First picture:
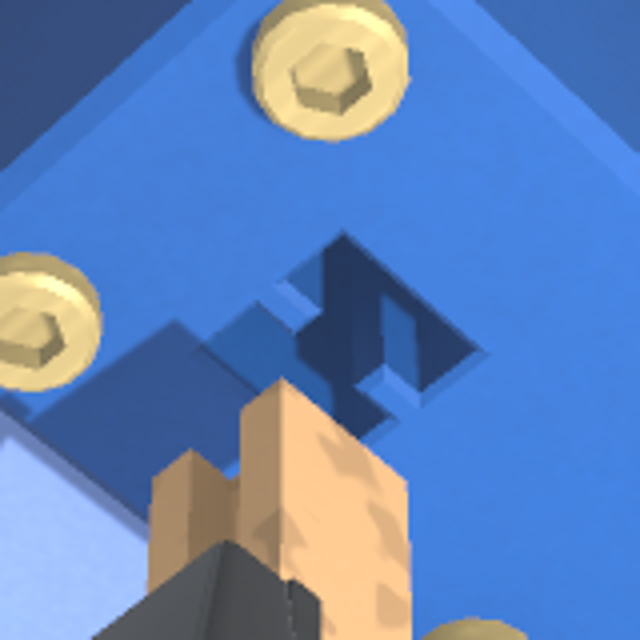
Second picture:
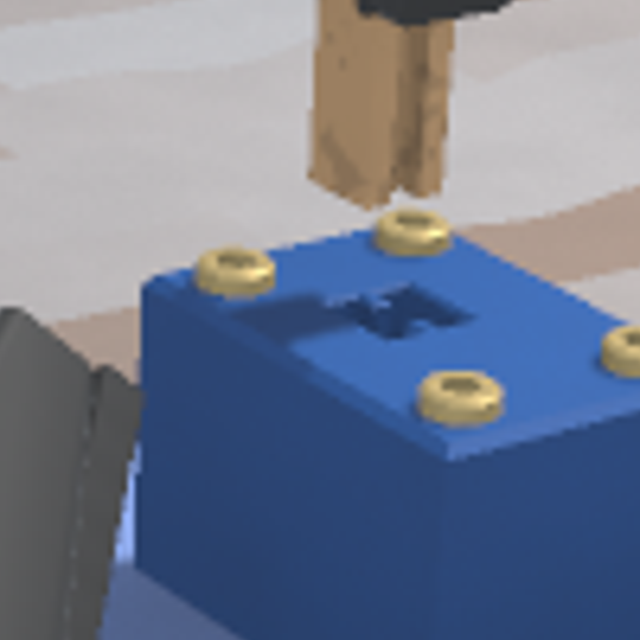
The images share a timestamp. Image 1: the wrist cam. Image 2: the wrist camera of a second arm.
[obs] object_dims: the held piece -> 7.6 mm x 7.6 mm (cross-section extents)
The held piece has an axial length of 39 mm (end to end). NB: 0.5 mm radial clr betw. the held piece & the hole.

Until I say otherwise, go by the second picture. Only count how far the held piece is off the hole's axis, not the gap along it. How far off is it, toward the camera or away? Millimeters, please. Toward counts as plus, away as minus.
-0.9 mm
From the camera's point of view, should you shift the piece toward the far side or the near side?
The near side
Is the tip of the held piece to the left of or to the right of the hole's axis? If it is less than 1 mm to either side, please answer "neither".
Left
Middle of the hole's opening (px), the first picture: (338, 355)
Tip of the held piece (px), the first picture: (279, 480)
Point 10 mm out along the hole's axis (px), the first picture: (340, 493)
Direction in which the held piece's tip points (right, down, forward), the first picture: [0.07, -0.69, 0.72]
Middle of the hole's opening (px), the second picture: (398, 310)
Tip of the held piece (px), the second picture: (375, 187)
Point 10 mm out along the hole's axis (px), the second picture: (406, 191)
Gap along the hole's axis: 9.9 mm
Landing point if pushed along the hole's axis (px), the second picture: (367, 304)
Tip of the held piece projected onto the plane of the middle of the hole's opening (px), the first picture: (279, 344)
